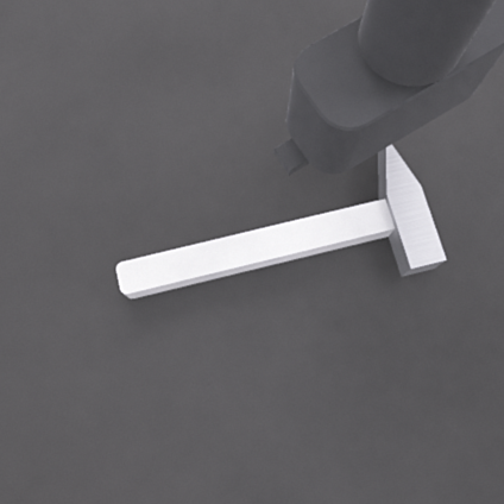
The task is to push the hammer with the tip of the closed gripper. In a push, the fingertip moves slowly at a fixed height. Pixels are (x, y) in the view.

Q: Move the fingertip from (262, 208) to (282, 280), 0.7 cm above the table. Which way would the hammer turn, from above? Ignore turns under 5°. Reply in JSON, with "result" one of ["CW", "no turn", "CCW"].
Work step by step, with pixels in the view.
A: In the view, it goes mostly down.
The center of mass is at (388, 220).
The push's line passes left of the center of mass.
Pushing down, left of the center of mass, turns it counterclockwise.
Answer: {"result": "CCW"}
